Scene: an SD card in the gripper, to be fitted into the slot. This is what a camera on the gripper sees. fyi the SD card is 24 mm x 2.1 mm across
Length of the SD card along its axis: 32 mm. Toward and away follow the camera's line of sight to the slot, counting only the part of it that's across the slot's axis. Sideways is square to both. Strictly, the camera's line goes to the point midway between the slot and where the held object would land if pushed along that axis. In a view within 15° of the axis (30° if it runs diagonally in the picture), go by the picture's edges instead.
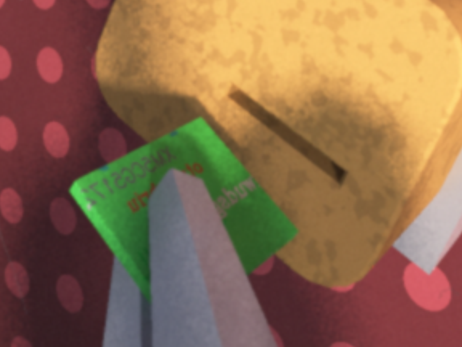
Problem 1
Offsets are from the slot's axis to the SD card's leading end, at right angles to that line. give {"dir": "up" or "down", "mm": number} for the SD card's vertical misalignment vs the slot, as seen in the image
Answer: {"dir": "down", "mm": 2.5}
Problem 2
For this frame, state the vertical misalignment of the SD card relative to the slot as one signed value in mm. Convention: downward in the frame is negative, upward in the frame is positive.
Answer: -2.5 mm
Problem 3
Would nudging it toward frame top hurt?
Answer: No
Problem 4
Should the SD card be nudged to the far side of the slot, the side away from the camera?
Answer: No
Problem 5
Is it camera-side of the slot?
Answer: No.
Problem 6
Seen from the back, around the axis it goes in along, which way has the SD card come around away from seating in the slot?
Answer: Clockwise
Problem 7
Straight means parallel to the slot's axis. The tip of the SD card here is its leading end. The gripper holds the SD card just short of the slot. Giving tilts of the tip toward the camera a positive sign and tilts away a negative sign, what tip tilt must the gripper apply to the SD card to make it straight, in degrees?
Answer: -4°
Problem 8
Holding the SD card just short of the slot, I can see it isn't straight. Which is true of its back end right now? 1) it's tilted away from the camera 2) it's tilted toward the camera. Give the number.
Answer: 1
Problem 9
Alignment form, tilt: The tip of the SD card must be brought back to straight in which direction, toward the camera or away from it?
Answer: The tip must be brought back 4° away from the camera.
